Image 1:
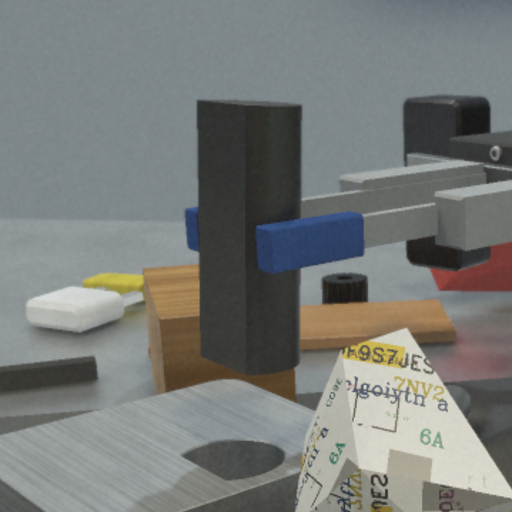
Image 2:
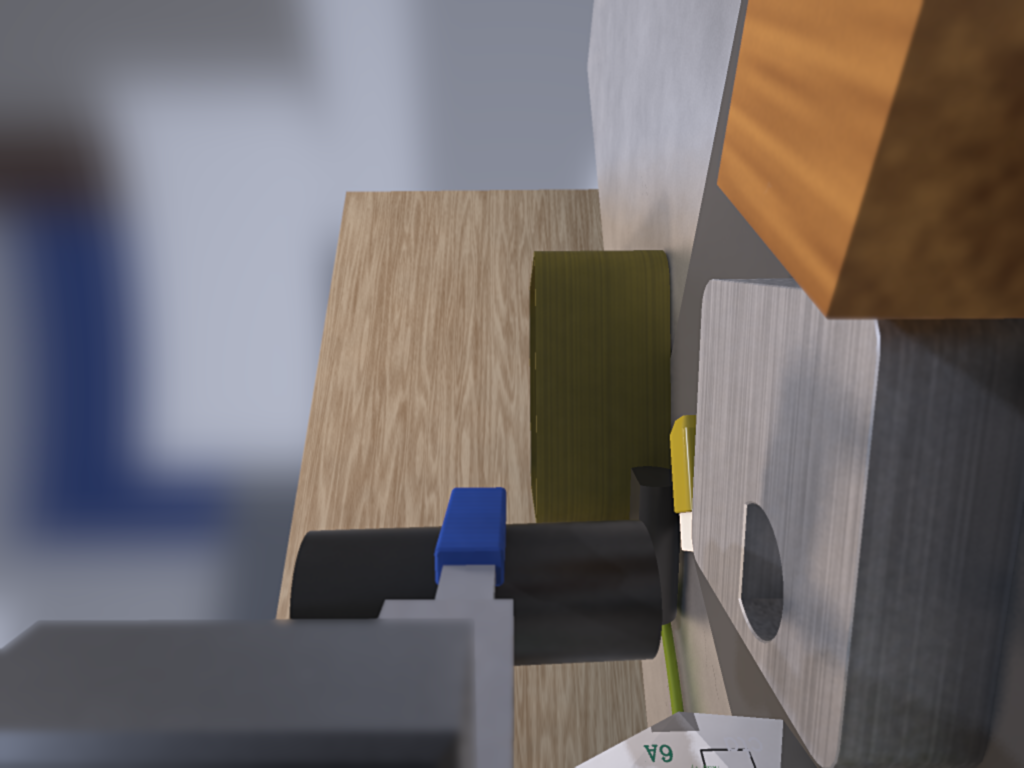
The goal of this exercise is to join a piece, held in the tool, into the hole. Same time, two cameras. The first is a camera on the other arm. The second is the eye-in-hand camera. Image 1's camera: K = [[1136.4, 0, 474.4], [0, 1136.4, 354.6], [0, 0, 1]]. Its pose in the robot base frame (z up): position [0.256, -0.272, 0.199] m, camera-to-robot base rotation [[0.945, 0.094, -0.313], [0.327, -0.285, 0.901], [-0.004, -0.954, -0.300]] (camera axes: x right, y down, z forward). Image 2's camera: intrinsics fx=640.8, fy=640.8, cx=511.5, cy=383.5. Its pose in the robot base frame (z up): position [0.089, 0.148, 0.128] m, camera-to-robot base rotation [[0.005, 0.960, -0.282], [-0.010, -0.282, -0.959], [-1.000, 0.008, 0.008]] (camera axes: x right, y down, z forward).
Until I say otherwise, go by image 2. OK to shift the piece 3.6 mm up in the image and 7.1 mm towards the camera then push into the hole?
Not yet. That move goes the wrong way. Swing the piece's tail end 4 deg away from the camera, pivoting on its tip. Shift the piece 3.6 mm up in the image and 7.1 mm away from the camera. Then push it straight in.
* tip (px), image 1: x=248, y=361
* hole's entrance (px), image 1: x=231, y=458
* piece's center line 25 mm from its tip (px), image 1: x=247, y=275
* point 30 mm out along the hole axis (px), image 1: x=223, y=359
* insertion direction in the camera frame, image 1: [0.00, 0.95, 0.30]
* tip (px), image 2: x=642, y=587
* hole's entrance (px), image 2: x=755, y=570
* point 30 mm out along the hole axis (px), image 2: x=626, y=570
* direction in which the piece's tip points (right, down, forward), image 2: [1.00, -0.02, 0.06]
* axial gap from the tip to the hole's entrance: 27.7 mm
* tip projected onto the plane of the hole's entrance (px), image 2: x=768, y=586
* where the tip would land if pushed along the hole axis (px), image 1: x=254, y=451
